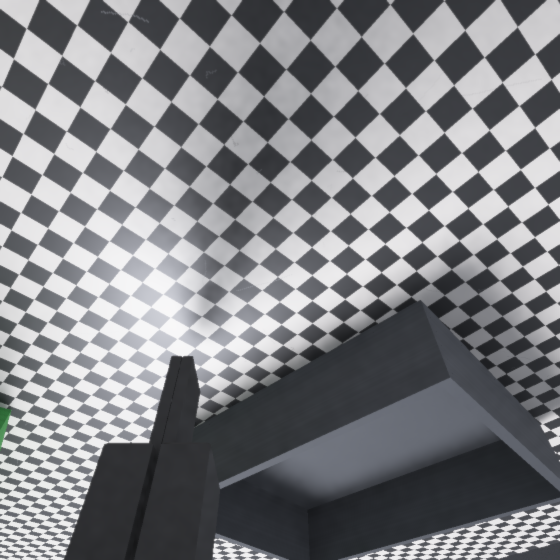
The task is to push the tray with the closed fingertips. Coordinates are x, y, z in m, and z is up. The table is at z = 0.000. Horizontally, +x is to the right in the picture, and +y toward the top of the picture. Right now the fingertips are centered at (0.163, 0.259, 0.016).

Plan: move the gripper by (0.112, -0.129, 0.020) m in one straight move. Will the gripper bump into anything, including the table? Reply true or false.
true
